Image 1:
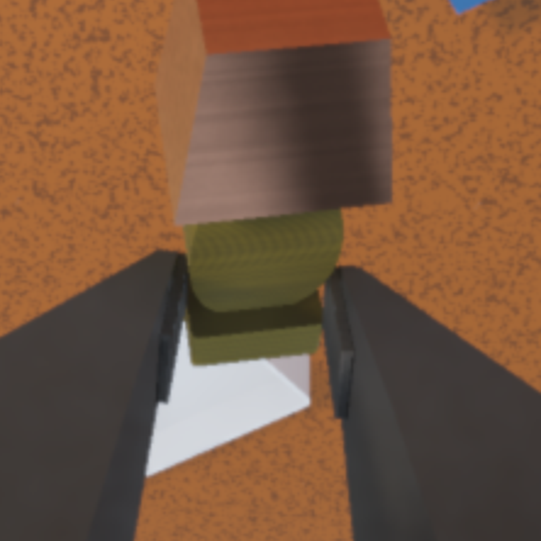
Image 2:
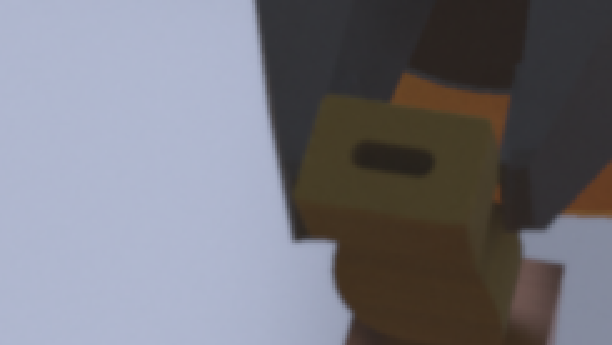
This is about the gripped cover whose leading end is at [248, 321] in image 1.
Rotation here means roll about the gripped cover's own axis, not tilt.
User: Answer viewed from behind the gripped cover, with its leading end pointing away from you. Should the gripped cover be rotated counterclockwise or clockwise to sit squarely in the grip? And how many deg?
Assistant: clockwise, 13°
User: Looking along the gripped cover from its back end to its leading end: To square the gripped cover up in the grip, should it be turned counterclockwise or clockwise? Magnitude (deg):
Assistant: clockwise, 13°
